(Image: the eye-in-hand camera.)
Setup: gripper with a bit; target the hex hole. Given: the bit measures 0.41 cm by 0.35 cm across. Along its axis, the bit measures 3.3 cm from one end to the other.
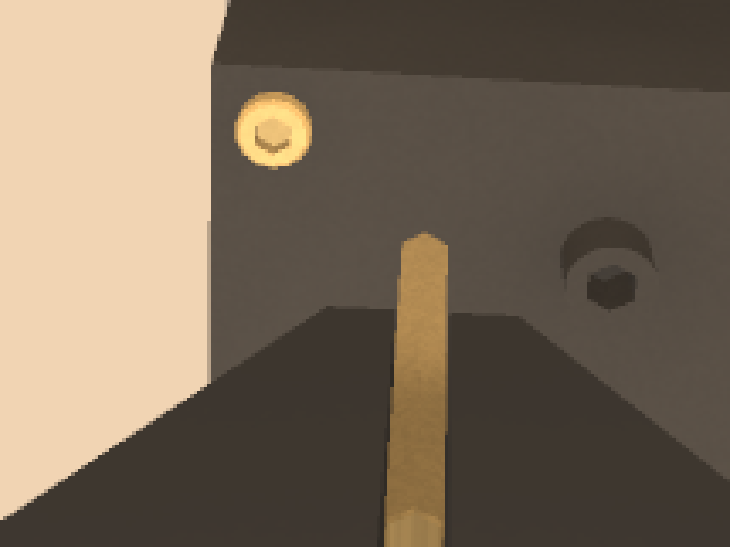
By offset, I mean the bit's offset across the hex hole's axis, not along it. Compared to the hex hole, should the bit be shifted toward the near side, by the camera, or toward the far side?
Toward the far side, 10.4 mm.

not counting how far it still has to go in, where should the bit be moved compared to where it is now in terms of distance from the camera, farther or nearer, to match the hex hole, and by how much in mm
farther, 10.4 mm

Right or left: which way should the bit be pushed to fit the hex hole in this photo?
It should be pushed to the right.
